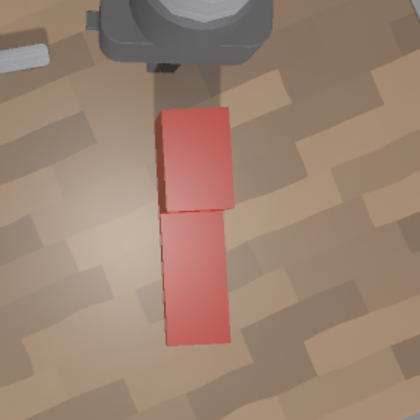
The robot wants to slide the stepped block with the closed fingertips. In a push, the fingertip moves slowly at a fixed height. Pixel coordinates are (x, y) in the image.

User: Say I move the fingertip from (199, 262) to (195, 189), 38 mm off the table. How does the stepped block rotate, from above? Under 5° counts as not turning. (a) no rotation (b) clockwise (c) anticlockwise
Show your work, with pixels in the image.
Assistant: In the image, it goes mostly up.
The center of mass is at (192, 190).
The push's line passes through the center of mass.
Pushing up, through the center of mass, slides it with almost no turn.
Answer: a
